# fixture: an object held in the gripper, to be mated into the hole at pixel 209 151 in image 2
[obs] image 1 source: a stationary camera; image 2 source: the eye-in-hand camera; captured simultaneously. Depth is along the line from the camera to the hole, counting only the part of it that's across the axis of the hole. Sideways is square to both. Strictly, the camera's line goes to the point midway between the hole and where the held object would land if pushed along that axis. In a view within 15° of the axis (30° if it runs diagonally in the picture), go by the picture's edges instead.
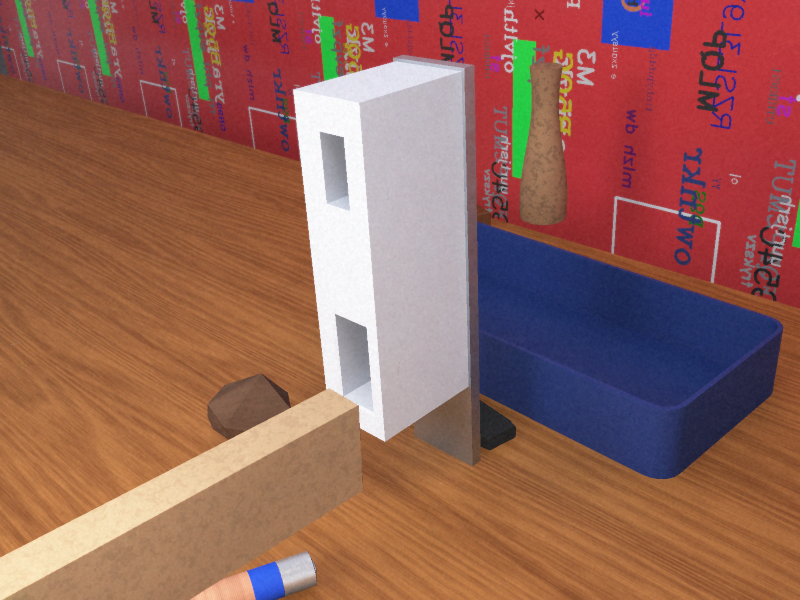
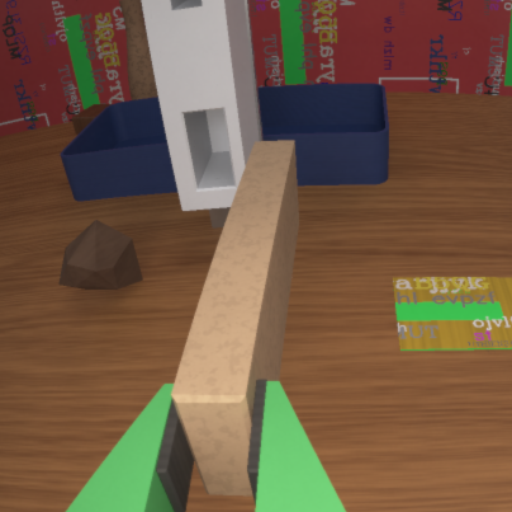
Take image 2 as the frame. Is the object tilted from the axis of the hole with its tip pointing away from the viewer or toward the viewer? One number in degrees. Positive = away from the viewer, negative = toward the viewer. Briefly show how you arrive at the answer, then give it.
Tip at (278, 181)
50 mm back along its center line: (263, 247)
If it were straight, that would be at (267, 250)
The difference has a component of 2.1 px toward the viewer
At about 2.46 px/mm, that's 2.1 / 2.46 = 0.9 mm
Its back end leans asin(0.9 / 50) = 1° that way, so its tip points away from the viewer
Final answer: 1
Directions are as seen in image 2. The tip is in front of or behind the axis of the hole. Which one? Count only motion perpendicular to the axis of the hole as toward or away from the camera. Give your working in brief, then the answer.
Image 2: tip at (278, 181), hole at (209, 151)
Image 1: tip at (348, 438), hole at (352, 364)
Let g be the gap along the axis, d the offset away from image 2's camera, and s the offset to the right in image 2
s ≈ 33.0 mm
In image 2 it looks 0.8 mm out along the axis: 0.45 g + 0.88 d - 0.12 s = 0.8
In image 1 it looks 14.5 mm out along the axis: 0.83 g + 0.49 d - 0.27 s = 14.5
Solving: g = 35.8 mm, d = -12.9 mm
Final answer: In front
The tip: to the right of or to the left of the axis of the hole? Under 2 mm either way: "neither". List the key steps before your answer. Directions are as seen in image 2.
Tip at (278, 181), hole at (209, 151)
Gap along the axis ≈ 35.7 mm
Pushed straight in, it lands at (284, 146)
Its miss has a component of 70.3 px to the right
Scale that way ≈ 2.13 px/mm
Offset = 70.3 / 2.13 = 33.0 mm
Final answer: Right
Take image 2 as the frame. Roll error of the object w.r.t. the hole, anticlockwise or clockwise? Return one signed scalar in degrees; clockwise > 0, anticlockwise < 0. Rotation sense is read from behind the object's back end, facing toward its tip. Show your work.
Across its tip, its midline runs from (261, 182) to (294, 181)
Matched to the hole, that would run from (261, 182) to (294, 180)
So it's rolled about 1° clockwise
Final answer: 1
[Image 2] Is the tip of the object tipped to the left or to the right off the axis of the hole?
Right
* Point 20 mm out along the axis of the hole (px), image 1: (316, 385)
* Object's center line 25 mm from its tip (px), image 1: (294, 469)
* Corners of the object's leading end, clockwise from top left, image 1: (333, 390), (358, 405), (362, 485), (338, 469)
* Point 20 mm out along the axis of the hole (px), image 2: (201, 169)
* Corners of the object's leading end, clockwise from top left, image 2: (258, 143), (292, 141), (296, 218), (265, 219)
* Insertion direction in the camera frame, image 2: [-0.02, -0.73, 0.68]
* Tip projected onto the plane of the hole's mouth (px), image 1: (415, 396)
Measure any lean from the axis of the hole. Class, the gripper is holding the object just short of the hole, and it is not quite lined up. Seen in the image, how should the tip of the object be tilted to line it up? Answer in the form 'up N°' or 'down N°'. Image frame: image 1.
up 2°
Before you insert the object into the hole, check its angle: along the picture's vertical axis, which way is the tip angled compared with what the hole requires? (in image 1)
Down
